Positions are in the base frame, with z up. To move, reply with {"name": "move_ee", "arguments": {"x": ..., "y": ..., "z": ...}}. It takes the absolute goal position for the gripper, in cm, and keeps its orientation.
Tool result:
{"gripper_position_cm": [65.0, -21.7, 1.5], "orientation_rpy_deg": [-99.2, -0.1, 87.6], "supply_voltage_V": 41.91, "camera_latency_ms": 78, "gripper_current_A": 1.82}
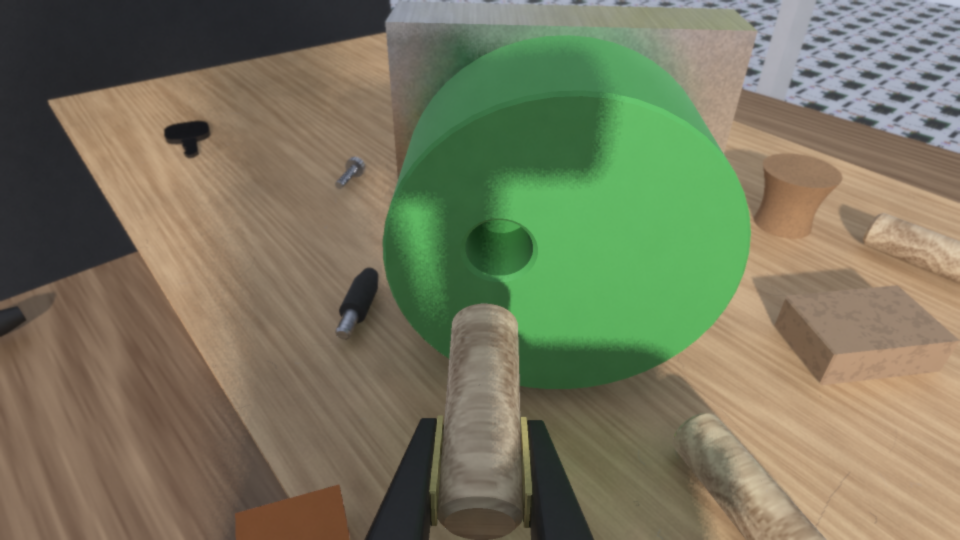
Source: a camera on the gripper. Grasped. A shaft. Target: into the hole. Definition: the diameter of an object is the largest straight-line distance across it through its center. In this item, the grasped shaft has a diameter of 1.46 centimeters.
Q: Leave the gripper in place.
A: {"name": "move_ee", "arguments": {"x": 65.0, "y": -21.7, "z": 1.5}}
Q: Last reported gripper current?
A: 1.82 A
